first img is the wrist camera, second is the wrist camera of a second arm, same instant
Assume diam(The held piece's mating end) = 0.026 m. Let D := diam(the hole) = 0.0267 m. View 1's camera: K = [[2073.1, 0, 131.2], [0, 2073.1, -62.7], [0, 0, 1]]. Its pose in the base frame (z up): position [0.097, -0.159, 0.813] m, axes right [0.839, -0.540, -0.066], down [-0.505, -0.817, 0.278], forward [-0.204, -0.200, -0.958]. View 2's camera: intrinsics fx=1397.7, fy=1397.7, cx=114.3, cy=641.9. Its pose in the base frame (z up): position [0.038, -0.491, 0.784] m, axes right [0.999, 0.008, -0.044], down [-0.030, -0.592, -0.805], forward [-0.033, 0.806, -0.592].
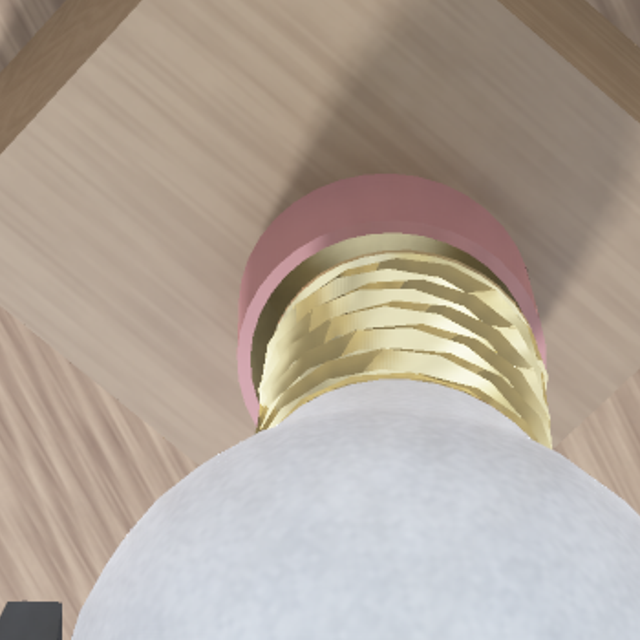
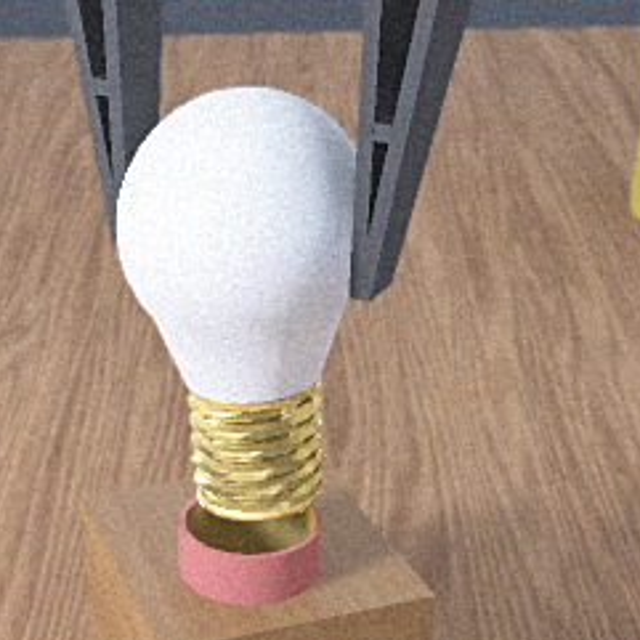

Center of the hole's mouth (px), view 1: (390, 362)
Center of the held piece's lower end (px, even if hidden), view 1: (404, 370)
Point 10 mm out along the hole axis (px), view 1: (396, 414)
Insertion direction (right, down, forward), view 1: [0.07, -0.28, 0.96]
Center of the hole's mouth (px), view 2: (249, 519)
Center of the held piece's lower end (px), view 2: (258, 492)
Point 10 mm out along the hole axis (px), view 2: (250, 476)
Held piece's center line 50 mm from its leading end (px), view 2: (246, 252)
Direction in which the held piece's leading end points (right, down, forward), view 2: [0.10, 0.82, 0.56]
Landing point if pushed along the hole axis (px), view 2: (258, 515)
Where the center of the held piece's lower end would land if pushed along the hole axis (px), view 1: (400, 343)

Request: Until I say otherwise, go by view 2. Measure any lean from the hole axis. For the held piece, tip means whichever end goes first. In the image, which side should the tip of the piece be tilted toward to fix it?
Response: Left

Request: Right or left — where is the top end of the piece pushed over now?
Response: It is pushed over to the left.

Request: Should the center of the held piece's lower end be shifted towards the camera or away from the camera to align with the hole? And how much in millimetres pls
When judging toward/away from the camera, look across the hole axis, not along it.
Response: Towards, 1.4 mm

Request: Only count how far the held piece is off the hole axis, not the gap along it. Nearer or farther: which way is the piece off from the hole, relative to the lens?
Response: Farther

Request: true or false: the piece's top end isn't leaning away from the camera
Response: false

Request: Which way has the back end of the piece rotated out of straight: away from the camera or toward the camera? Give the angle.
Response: Away from the camera, 1.7°

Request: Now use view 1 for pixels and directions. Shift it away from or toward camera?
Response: Away

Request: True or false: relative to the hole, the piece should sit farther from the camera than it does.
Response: True
